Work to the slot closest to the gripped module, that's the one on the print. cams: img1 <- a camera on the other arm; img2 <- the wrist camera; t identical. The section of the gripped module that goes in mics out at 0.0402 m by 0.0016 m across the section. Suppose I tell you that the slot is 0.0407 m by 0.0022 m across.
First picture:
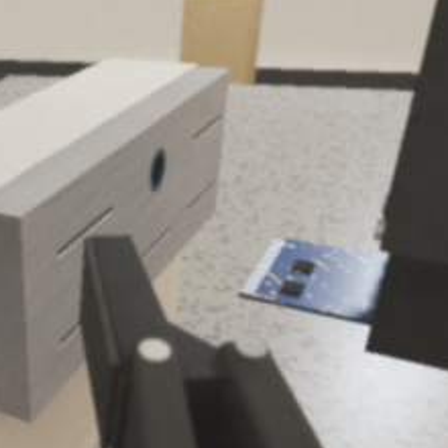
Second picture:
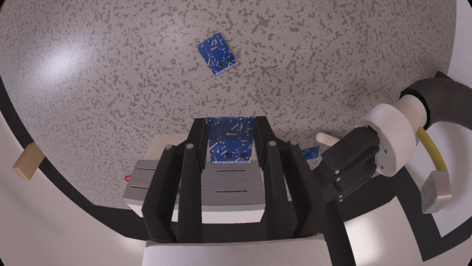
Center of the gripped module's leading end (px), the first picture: (256, 264)
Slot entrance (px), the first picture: (87, 229)
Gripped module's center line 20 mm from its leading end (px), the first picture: (328, 278)
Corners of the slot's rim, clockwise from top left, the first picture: (58, 251), (113, 205), (113, 210), (58, 257)
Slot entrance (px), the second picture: (231, 191)
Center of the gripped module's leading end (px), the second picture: (230, 163)
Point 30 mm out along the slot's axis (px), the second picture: (231, 177)
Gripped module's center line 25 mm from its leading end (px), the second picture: (230, 145)
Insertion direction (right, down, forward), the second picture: [-0.02, 0.77, 0.63]
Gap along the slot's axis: 55 mm
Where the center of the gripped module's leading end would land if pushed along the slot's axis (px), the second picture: (231, 190)
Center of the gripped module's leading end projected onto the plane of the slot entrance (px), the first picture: (88, 231)

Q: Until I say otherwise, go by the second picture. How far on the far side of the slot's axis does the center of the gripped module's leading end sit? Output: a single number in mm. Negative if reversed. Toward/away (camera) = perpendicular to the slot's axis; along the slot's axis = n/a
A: 1

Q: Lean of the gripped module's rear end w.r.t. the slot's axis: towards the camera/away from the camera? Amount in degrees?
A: 0°
